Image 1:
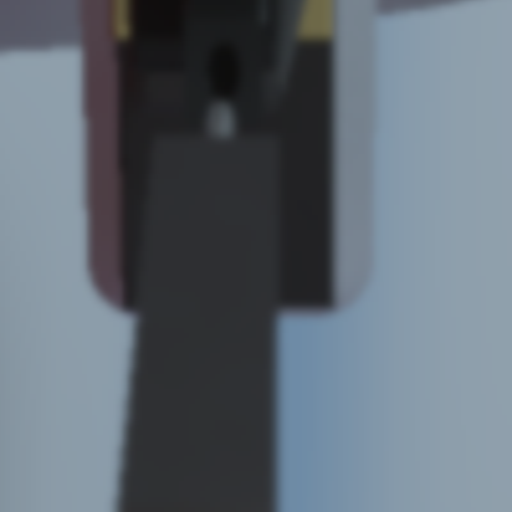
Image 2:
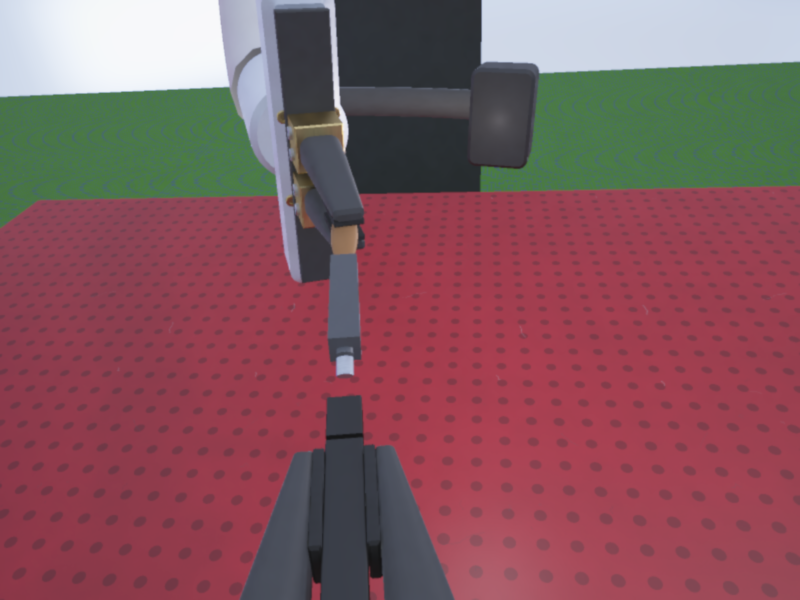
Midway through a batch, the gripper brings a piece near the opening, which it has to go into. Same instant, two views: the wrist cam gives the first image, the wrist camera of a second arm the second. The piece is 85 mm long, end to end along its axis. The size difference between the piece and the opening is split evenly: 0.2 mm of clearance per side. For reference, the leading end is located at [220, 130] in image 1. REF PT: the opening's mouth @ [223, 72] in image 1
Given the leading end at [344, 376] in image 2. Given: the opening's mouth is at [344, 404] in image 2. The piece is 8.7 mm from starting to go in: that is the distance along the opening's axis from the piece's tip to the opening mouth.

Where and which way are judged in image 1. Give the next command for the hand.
It's lined up and straight, so slide it straight in.
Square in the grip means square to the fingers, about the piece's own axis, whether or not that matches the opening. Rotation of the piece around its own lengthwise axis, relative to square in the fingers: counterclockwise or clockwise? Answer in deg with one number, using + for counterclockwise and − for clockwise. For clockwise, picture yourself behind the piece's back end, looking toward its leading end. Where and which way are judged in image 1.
-2
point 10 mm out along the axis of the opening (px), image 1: [220, 139]
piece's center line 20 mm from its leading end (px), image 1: [212, 287]
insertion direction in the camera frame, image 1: [-0.07, -0.35, 0.93]
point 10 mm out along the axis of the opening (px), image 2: [344, 372]
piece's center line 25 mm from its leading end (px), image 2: [344, 309]
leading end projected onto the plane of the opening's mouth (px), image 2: [345, 404]
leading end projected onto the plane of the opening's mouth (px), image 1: [223, 72]
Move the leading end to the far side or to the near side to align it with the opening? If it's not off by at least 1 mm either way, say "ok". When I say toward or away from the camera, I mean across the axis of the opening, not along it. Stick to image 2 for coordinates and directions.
ok
